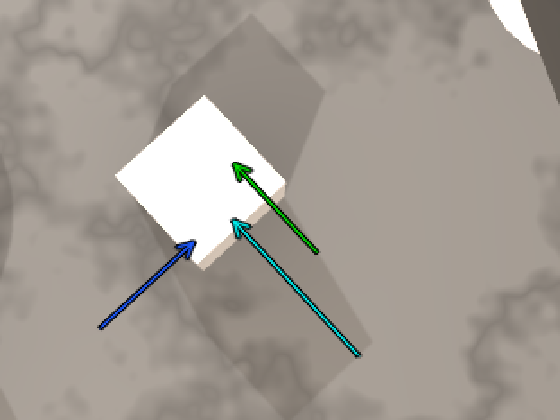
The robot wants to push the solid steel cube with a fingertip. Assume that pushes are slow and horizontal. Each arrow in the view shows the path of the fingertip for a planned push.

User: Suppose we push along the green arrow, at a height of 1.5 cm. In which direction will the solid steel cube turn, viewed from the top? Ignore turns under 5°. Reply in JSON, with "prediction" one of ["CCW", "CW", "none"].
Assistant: {"prediction": "CCW"}
